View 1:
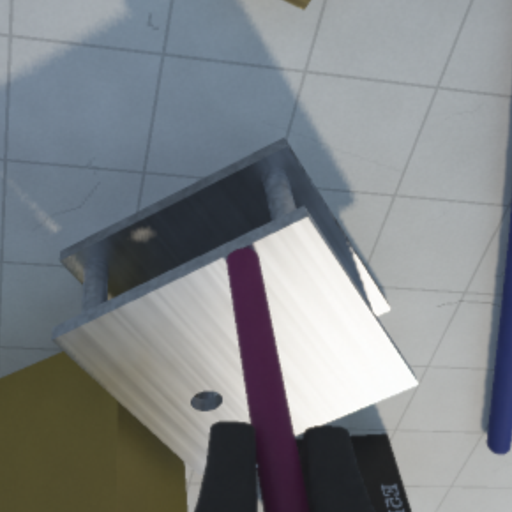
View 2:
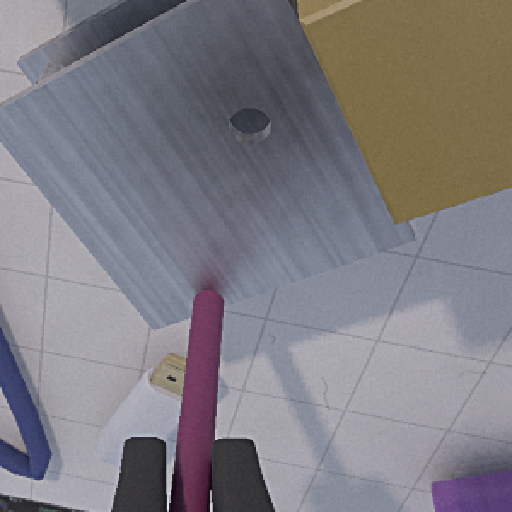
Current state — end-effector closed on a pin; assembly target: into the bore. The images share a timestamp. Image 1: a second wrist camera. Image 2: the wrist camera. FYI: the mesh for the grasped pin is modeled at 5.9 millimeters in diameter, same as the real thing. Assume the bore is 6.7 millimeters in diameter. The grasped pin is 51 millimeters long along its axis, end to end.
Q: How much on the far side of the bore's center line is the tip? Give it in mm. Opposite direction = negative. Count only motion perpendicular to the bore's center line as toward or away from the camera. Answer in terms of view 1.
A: -38.1
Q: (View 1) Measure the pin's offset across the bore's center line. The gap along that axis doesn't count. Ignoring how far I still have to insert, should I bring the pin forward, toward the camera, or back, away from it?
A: I should bring it back.
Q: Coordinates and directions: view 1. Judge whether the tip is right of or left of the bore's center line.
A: Right
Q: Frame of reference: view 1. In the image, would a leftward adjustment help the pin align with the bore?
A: Yes
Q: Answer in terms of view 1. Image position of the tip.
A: (242, 260)
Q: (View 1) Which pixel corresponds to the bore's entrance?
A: (206, 401)
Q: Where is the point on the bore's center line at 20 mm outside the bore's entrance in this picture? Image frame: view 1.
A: (215, 491)
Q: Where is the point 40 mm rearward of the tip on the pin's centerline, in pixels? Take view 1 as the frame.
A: (278, 462)
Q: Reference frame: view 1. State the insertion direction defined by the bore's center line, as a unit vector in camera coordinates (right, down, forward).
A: [-0.11, -0.58, 0.81]
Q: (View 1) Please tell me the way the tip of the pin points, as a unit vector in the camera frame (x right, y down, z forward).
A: [-0.11, -0.58, 0.81]
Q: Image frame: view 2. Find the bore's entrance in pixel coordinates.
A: (249, 126)
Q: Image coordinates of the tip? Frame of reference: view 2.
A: (208, 301)
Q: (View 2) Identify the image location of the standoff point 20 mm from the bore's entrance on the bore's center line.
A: (246, 199)
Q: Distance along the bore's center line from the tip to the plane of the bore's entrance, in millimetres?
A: 0.1 mm
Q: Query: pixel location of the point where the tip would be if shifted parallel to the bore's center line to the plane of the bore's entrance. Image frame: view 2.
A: (208, 301)
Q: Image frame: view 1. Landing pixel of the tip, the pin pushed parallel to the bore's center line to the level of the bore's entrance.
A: (242, 259)
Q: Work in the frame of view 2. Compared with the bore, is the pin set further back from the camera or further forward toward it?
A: Further back
